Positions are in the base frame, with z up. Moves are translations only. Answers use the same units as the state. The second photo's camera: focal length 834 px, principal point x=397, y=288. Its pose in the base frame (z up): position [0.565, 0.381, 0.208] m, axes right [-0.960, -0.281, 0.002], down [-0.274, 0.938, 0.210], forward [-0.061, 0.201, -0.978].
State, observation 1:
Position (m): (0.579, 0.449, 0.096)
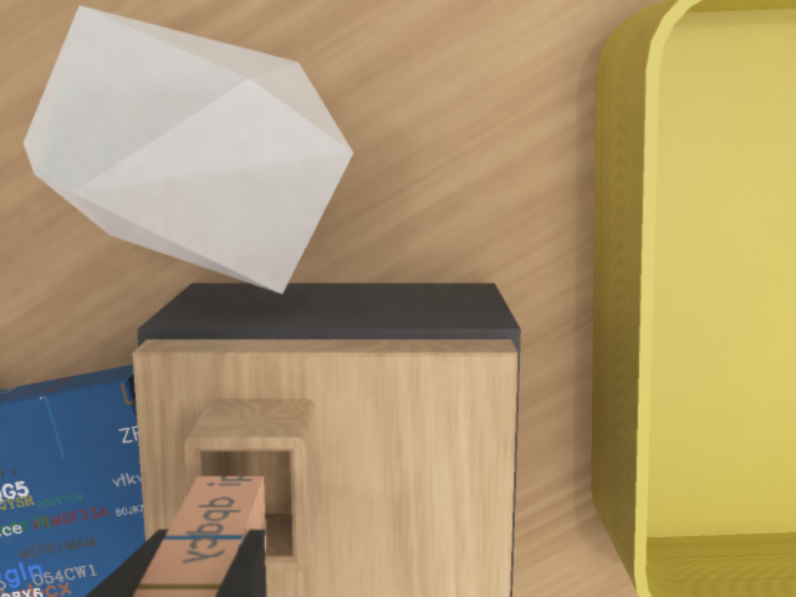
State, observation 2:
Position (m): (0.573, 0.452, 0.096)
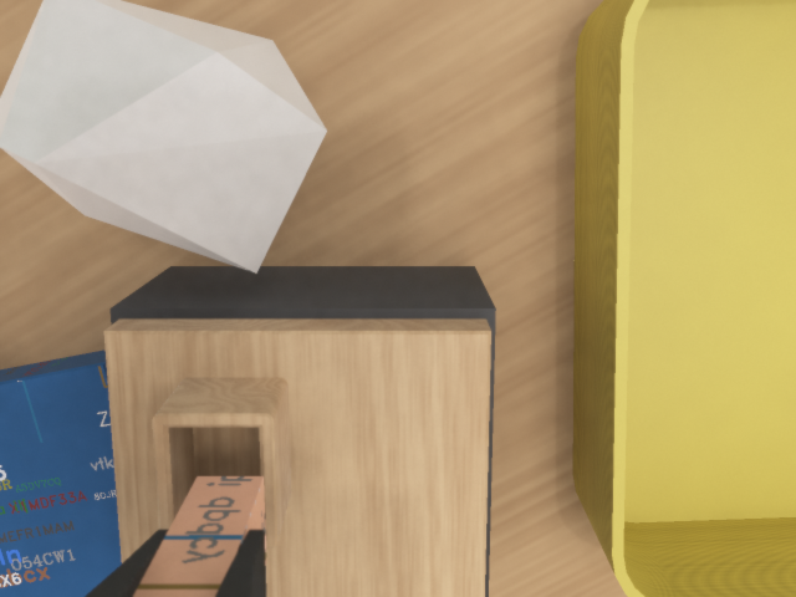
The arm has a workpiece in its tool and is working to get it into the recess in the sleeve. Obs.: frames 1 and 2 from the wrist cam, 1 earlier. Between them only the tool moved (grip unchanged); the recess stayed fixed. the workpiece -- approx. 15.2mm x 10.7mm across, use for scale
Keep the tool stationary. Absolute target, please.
(0.573, 0.452, 0.096)

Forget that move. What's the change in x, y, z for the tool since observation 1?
(-0.006, 0.003, 0.000)
